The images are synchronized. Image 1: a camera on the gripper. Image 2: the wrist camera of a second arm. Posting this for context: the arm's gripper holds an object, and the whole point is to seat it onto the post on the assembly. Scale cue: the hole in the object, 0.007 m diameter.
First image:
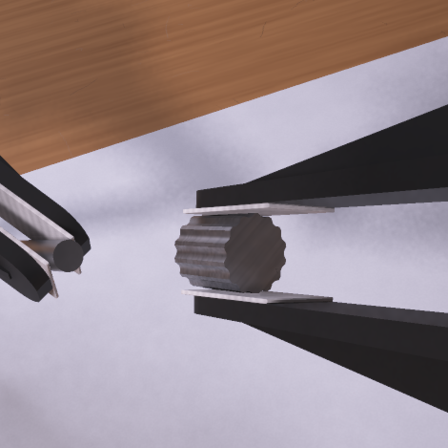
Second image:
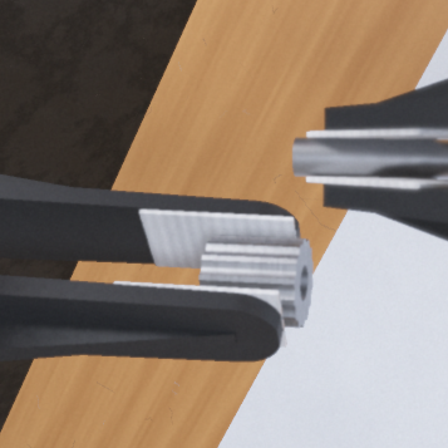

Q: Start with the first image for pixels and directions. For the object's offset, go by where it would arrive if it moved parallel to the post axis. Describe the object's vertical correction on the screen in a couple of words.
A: Move it down
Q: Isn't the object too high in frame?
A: Yes
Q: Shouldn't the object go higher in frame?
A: No
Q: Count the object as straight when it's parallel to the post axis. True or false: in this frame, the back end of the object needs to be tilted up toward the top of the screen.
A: True
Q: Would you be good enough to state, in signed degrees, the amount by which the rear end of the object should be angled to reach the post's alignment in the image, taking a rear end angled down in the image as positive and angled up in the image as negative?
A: -2°
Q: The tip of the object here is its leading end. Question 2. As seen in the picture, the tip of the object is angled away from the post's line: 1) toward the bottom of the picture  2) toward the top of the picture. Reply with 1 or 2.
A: 2
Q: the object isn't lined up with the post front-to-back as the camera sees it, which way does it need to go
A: forward, toward the camera
